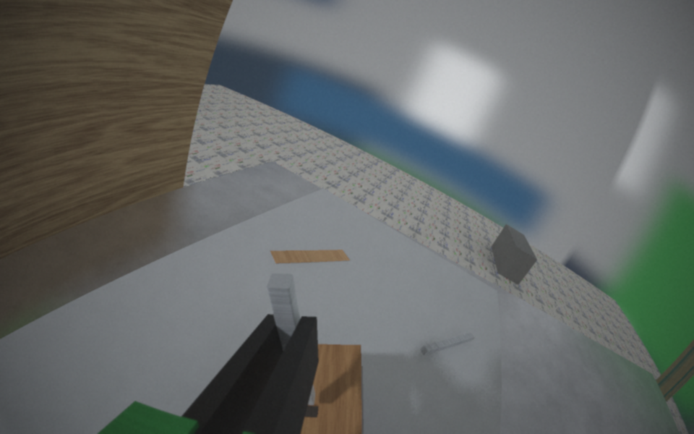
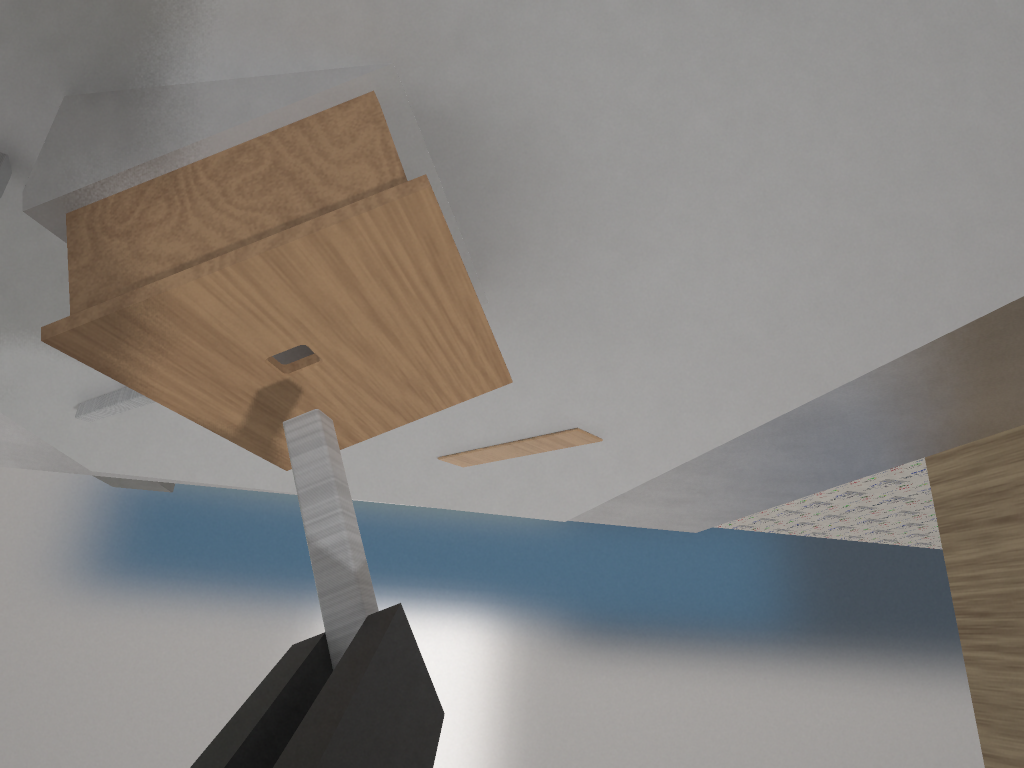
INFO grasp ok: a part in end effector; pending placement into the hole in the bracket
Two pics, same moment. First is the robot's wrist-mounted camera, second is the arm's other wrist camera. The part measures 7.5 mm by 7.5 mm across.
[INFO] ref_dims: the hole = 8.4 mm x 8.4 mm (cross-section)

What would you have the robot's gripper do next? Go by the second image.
It's lined up and straight, so slide it straight in.
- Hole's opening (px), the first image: (310, 410)
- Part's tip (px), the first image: (307, 398)
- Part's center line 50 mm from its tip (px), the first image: (292, 338)
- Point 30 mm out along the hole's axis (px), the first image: (303, 383)
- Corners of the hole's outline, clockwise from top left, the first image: (303, 403), (318, 404), (317, 417), (301, 416)
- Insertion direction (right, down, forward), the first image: [0.00, 0.90, 0.44]
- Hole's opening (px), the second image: (294, 361)
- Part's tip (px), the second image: (308, 421)
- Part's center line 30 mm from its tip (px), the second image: (341, 570)
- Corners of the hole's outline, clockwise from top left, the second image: (265, 360), (304, 344), (322, 362), (285, 376)
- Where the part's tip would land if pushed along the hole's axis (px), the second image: (295, 361)
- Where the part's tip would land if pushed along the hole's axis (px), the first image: (310, 409)
